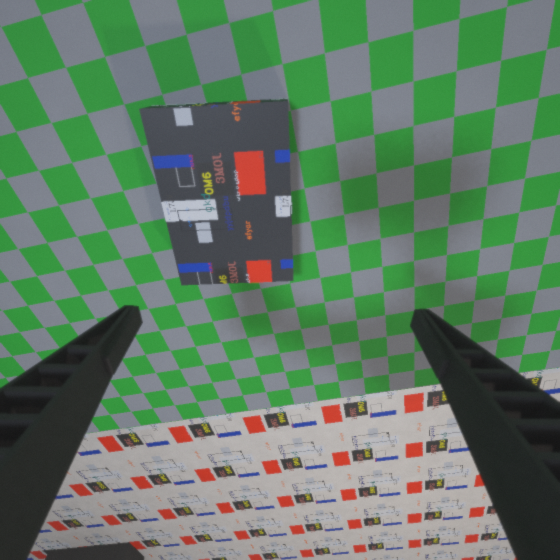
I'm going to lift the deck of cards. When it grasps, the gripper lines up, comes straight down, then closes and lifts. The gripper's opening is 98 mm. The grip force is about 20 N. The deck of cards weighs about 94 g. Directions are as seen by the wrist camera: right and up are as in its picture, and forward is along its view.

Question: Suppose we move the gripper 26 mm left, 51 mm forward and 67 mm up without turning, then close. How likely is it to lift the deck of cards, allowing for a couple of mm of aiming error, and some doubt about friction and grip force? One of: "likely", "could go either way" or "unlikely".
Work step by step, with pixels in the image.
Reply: Open fingertips: [131, 174] and [321, 177]
Their height above the table: 11 mm
Way in: clear.
The fingers overlap it by 7 mm from their tips.
Width at the pads: 66 mm
Once gripped, the pads press on it head-on.
Weight: about 94 g
Center of mass: [229, 200], 14 mm horizontally from the middle of where it's gripped
The pads can hold that.
Answer: likely

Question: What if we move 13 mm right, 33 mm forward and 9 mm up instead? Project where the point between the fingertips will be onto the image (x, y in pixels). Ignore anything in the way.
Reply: [304, 287]

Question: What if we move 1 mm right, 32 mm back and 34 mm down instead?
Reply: [277, 454]

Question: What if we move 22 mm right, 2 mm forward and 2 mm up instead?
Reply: [336, 310]

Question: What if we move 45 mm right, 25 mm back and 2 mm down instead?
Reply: [430, 331]

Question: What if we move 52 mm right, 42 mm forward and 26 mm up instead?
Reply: [383, 252]

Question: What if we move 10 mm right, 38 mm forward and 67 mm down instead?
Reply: [299, 448]

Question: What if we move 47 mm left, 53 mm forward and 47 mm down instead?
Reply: [188, 395]

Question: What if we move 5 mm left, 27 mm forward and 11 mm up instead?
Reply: [265, 284]
